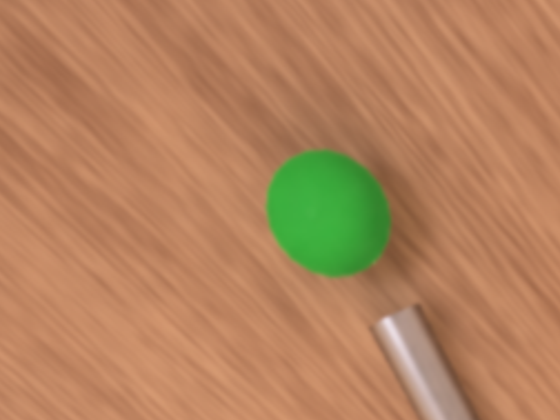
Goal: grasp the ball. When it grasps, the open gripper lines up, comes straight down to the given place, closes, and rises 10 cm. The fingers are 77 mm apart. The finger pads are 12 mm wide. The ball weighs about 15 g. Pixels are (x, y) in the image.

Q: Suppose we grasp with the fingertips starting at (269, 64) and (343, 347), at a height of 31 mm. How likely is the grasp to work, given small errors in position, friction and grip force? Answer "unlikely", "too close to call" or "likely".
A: unlikely
